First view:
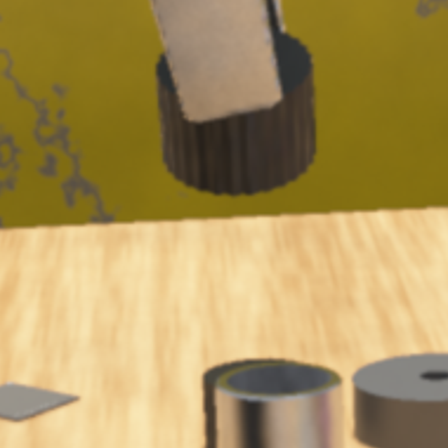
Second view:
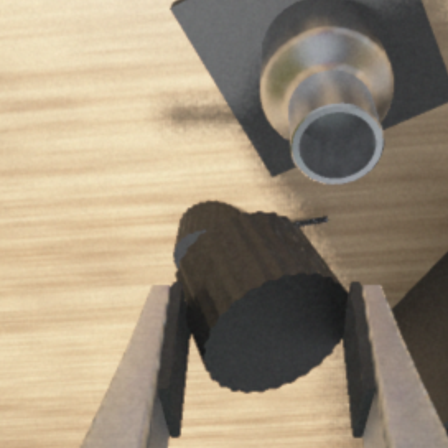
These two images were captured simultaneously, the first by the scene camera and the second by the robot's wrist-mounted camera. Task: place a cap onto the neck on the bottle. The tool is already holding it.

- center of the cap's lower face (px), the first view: [239, 152]
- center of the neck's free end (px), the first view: [279, 379]
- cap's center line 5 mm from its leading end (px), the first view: [237, 126]
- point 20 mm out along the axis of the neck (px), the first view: [273, 255]
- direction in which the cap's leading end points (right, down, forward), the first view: [0.04, 0.76, 0.65]
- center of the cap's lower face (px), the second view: [243, 270]
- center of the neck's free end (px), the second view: [337, 146]
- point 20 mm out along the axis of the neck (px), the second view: [348, 201]
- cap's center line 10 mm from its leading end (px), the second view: [264, 308]
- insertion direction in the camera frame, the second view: [0.00, -0.57, 0.82]
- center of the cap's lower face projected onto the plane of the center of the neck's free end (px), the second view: [248, 169]
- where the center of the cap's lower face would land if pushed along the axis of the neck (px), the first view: [248, 347]

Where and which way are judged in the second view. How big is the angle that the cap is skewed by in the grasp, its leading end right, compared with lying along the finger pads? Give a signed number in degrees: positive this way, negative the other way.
-22

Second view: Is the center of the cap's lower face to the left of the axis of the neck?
yes

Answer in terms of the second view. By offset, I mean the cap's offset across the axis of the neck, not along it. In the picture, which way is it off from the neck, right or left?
left

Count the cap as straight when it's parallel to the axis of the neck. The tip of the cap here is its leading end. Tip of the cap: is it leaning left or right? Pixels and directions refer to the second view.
Left.

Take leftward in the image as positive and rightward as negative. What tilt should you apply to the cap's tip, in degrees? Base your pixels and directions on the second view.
-22°

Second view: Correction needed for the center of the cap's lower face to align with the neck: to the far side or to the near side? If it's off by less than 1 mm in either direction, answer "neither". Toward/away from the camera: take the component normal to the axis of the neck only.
near side

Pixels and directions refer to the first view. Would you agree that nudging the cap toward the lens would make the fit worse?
No

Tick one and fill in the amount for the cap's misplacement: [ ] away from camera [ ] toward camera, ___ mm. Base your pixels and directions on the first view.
Away from camera, 19.5 mm

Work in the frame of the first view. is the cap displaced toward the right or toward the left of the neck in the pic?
toward the left

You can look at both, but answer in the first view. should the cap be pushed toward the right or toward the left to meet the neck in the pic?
toward the right
